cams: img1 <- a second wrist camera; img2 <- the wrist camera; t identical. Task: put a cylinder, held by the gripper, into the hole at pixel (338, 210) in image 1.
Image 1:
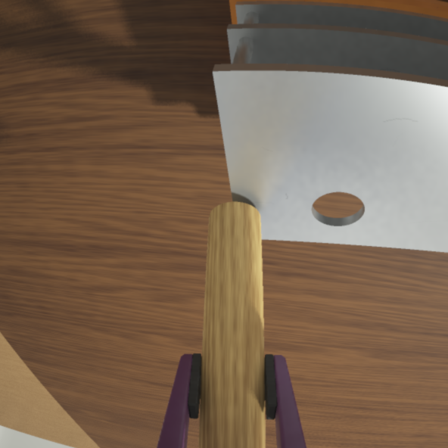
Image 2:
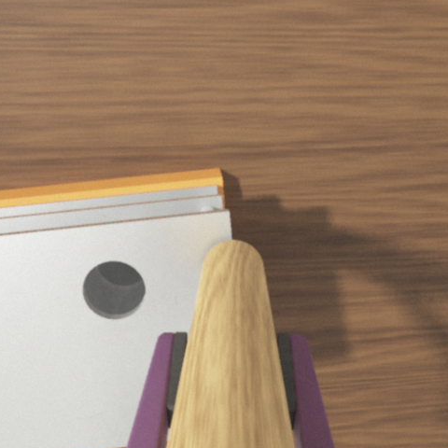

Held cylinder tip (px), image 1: (234, 218)
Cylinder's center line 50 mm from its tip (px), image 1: (233, 353)
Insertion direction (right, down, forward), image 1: [0.12, -0.88, 0.45]
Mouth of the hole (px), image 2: (114, 290)
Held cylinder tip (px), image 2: (233, 269)
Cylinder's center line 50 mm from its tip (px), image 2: (232, 339)
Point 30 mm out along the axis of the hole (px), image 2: (101, 330)
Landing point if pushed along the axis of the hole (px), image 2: (231, 266)
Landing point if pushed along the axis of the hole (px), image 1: (236, 210)
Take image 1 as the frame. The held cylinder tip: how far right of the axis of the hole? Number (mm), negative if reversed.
-36.4
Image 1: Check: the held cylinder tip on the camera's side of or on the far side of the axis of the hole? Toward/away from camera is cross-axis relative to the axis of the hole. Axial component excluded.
Far side
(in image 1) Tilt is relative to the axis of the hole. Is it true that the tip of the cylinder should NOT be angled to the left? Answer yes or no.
yes
